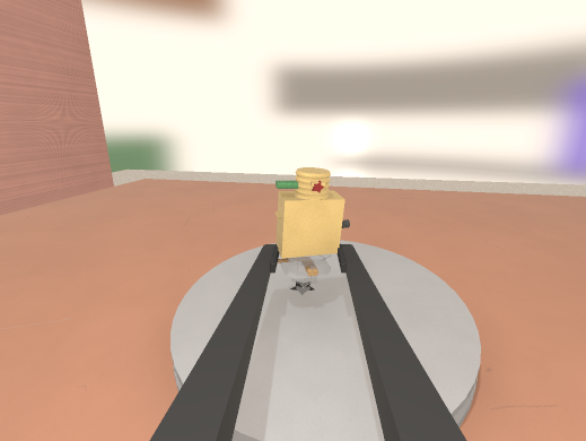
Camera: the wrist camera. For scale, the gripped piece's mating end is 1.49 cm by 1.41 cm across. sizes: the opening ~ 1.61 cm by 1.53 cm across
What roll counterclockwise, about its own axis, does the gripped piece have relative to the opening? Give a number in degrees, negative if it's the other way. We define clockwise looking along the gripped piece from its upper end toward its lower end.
2
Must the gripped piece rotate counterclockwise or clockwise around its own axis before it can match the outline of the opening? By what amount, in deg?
2 deg clockwise
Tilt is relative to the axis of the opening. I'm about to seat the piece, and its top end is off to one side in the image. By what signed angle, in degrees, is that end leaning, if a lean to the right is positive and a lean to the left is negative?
4°
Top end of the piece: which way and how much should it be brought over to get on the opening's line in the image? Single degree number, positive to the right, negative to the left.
-4°
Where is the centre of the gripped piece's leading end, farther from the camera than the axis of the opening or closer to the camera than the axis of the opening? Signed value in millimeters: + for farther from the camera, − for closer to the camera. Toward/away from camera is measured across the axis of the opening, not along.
-9.9
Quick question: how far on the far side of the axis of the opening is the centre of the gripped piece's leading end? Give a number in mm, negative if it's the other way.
-9.9
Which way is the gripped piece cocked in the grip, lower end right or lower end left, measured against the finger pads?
left
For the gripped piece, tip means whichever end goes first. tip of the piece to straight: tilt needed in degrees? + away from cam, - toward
-3°
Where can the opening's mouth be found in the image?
(302, 287)
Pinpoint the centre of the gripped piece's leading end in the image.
(303, 280)
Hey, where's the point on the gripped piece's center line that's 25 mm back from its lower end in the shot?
(307, 241)
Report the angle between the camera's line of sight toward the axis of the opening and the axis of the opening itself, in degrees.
57
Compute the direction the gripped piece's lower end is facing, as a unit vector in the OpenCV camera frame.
[-0.08, 0.95, 0.30]
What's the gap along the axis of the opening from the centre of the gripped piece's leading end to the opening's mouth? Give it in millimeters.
11.0 mm
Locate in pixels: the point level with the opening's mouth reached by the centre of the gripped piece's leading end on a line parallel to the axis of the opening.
(304, 296)
